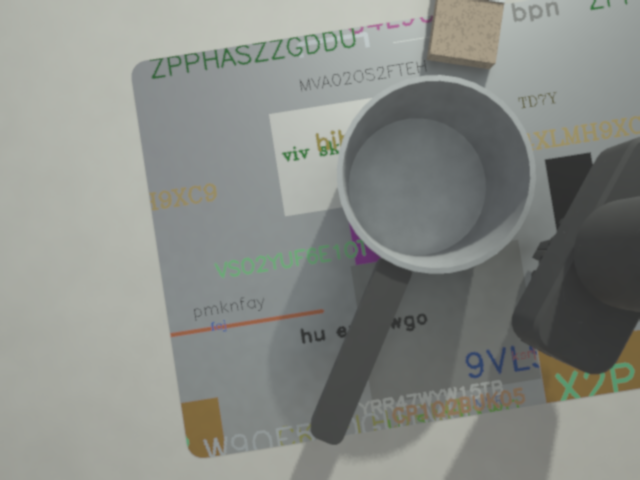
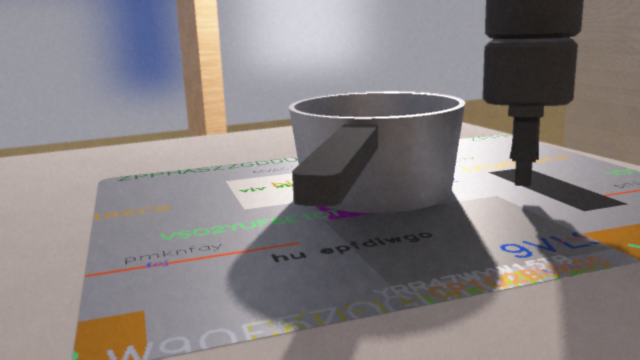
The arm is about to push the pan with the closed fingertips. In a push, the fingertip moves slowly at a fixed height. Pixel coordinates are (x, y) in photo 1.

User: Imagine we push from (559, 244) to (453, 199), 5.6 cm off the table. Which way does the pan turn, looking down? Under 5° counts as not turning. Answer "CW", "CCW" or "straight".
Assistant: straight

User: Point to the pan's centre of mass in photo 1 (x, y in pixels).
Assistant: (418, 193)
